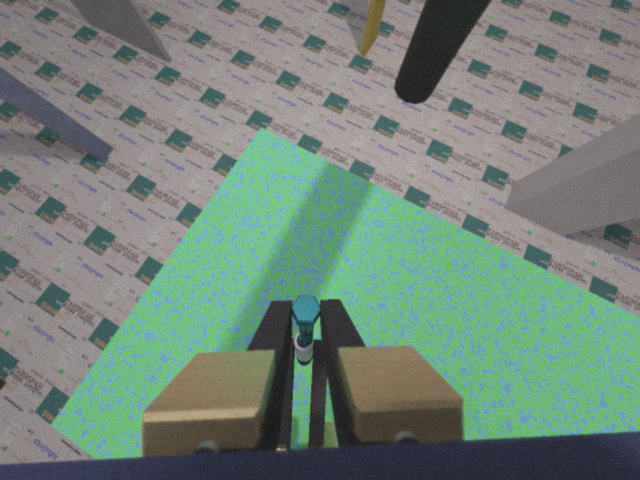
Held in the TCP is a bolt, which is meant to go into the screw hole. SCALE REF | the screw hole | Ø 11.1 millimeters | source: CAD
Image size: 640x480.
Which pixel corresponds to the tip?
(306, 339)
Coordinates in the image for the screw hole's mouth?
(303, 340)
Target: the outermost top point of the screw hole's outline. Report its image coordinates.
(304, 332)
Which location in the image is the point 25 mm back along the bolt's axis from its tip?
(306, 329)
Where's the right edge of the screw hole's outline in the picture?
(310, 340)
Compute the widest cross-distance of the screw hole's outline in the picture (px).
15
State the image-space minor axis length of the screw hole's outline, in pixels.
14
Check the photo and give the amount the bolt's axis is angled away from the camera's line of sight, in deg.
14
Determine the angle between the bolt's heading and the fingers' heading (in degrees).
36
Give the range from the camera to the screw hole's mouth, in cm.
21.5 cm
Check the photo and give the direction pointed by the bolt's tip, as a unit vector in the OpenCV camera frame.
[-0.03, 0.62, 0.79]
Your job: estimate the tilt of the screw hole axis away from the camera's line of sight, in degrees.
14
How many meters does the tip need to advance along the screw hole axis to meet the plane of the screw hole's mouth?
Hard to tell from nearly end-on: probably 0.0000 to 0.0140 m. A side view would settle it.
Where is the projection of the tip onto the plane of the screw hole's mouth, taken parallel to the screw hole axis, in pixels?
(306, 341)
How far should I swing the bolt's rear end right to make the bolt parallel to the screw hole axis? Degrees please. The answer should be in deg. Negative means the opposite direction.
0
